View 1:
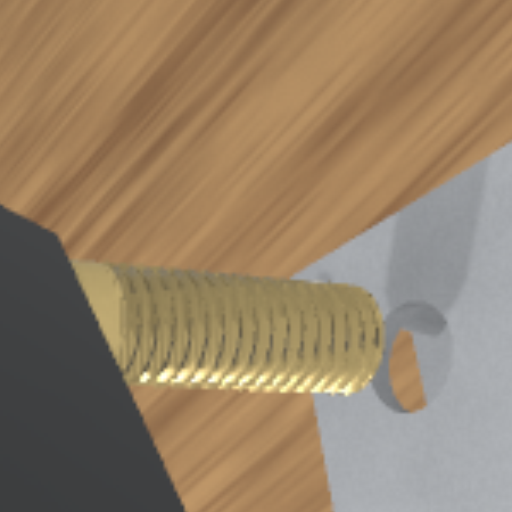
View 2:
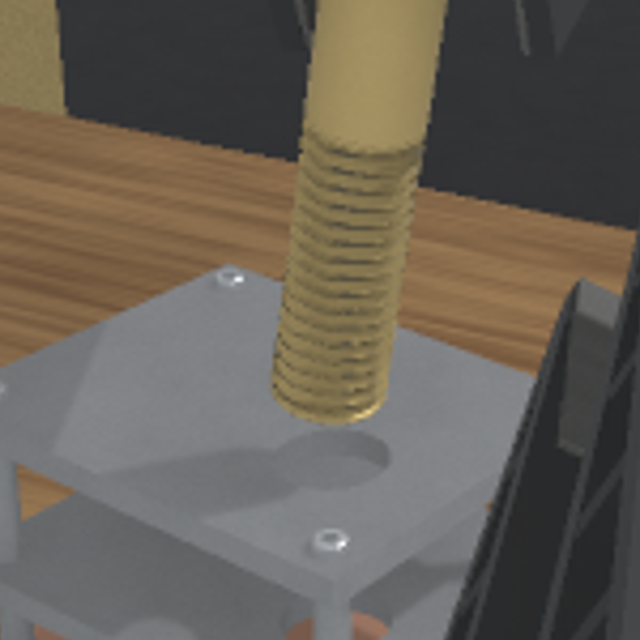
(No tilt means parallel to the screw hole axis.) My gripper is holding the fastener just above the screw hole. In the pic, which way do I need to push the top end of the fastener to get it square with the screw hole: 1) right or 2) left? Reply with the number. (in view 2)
2

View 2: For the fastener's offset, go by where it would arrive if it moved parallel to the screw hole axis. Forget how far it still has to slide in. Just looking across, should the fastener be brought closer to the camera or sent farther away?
farther away

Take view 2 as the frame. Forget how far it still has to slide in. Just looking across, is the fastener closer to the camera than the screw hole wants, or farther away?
closer

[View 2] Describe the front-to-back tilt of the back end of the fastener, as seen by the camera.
Leaning toward the camera
